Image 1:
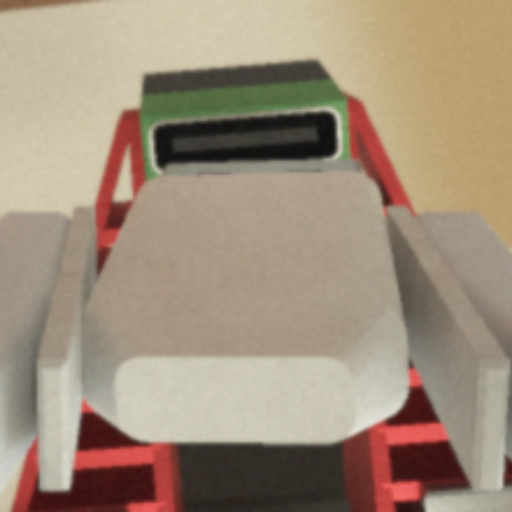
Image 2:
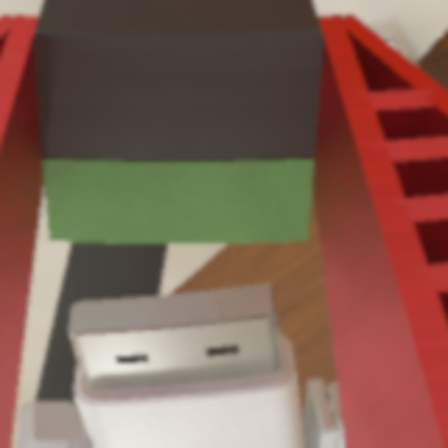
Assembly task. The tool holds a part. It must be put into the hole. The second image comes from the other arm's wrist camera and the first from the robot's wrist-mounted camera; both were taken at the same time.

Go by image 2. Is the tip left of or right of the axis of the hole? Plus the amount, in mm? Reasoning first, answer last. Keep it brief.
Tip at (170, 309), hole at (178, 218)
Gap along the axis ≈ 13.5 mm
Pushed straight in, it lands at (170, 229)
Its miss has a component of 7.8 px left
Scale that way ≈ 8.91 px/mm
Offset = 7.8 / 8.91 = 0.9 mm
Answer: 0.9 mm left

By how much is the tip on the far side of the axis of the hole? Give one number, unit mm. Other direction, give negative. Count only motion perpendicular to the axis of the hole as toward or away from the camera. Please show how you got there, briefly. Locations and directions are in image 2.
Image 2: tip at (170, 309), hole at (178, 218)
Image 1: tip at (262, 184), hole at (245, 141)
Let g be the gap along the axis, d the offset away from image 2's camera, and s the offset to the right in image 2
s ≈ -0.9 mm
In image 2 it looks 11.6 mm out along the axis: 0.77 g - 0.64 d = 11.6
In image 1 it looks 5.7 mm out along the axis: 0.28 g - 0.94 d - 0.19 s = 5.7
Solving: g = 13.5 mm, d = -1.9 mm
Answer: -1.9

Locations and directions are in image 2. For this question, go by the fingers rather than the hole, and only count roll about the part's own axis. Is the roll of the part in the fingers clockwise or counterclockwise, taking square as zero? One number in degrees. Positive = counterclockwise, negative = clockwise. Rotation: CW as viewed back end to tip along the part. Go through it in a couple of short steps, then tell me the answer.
Across its tip, its midline runs from (69, 317) to (273, 297)
Square in the fingers, that would run from (69, 322) to (272, 292)
So it's rolled about 4° counterclockwise
Answer: +4

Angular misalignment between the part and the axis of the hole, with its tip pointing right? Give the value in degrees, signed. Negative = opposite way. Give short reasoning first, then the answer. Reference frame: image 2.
Tip at (170, 309)
20 mm back along its center line: (192, 409)
If it were straight, that would be at (171, 408)
The difference has a component of 20.9 px right
At about 7.69 px/mm, that's 20.9 / 7.69 = 2.7 mm
Its back end leans asin(2.7 / 20) = 8° that way, so its tip points left
Answer: -8
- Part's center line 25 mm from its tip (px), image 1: (251, 267)
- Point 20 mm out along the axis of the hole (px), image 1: (258, 186)
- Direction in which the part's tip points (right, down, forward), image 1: [0.14, -0.19, 0.97]
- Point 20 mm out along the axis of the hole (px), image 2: (178, 334)
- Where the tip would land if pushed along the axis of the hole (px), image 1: (253, 154)
